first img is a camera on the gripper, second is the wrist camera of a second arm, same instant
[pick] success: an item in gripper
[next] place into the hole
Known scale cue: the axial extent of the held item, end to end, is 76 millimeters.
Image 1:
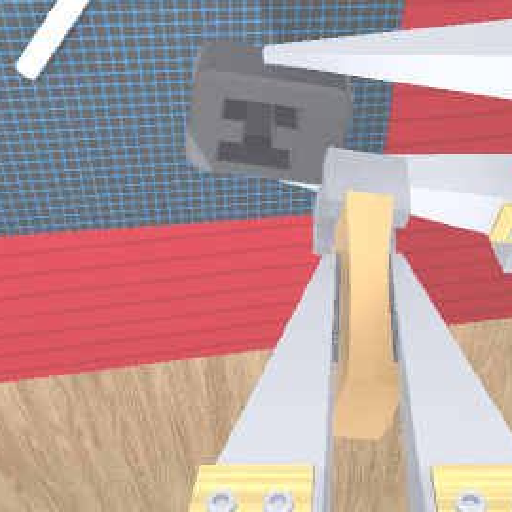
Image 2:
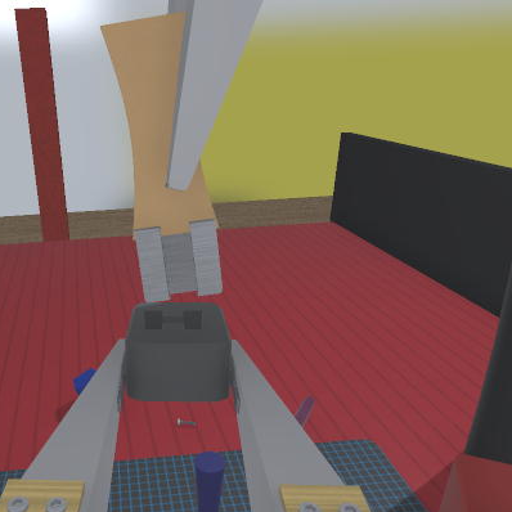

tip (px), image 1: (358, 179)
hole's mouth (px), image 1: (258, 136)
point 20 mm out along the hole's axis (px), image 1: (255, 174)
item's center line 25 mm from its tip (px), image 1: (360, 242)
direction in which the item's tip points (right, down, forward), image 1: [0.02, -0.72, 0.69]
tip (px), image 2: (183, 289)
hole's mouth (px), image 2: (173, 317)
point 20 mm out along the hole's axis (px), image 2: (173, 267)
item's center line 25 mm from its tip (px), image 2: (172, 209)
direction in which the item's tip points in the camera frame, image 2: [0.14, 0.95, 0.27]
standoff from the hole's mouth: 20.1 mm
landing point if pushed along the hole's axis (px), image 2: (182, 347)
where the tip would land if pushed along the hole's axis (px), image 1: (354, 141)
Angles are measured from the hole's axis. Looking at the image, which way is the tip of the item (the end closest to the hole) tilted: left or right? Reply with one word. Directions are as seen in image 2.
right
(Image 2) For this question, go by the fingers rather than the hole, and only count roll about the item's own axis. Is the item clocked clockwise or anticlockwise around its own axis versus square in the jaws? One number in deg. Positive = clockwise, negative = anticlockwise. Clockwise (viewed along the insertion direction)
12
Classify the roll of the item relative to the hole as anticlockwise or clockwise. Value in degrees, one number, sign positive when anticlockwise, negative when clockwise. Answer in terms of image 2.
0
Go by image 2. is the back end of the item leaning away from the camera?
yes
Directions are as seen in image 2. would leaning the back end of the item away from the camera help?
no
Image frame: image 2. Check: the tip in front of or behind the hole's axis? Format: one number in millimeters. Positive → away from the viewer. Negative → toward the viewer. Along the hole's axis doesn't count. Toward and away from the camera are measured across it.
-30.5
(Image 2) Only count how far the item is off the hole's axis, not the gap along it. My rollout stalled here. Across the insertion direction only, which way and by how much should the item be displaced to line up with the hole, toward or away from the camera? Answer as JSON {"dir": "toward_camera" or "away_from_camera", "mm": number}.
{"dir": "away_from_camera", "mm": 30.5}
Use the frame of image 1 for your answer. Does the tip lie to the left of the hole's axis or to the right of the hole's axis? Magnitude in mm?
30.5 mm right
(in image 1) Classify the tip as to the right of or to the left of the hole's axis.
right
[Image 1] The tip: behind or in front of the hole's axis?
behind
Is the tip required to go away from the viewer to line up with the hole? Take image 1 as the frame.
no
